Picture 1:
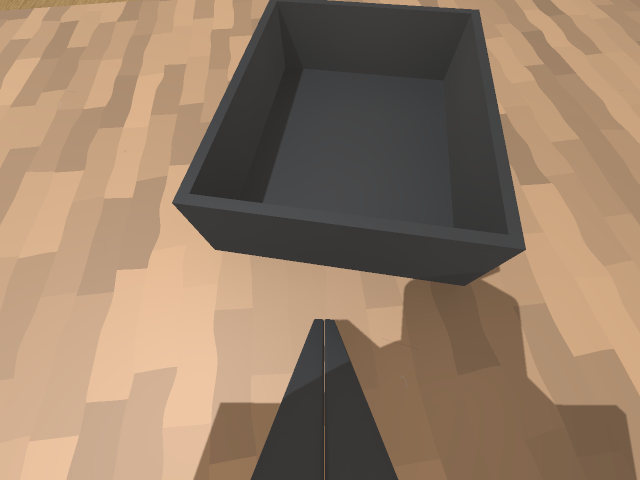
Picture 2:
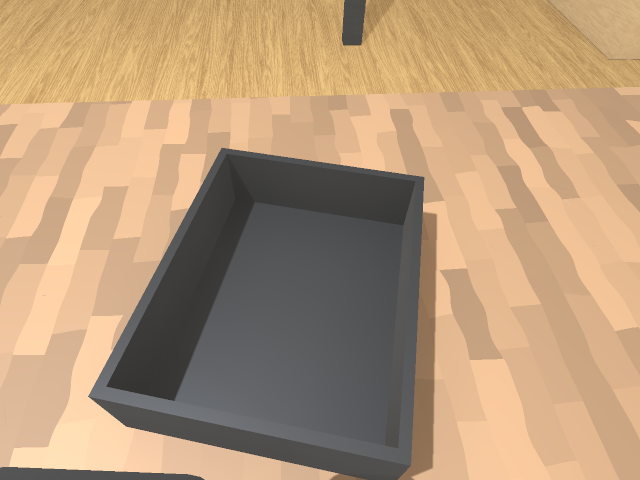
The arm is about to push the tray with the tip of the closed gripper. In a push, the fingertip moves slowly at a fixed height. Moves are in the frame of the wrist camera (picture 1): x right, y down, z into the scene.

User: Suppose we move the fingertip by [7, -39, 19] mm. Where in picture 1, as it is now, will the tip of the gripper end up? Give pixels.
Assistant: [340, 222]

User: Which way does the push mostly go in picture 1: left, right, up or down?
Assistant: up

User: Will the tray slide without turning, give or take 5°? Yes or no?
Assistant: Yes

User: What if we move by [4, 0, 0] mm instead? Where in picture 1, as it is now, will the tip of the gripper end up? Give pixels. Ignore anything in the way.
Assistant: [336, 337]

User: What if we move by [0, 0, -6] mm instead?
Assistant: [324, 344]
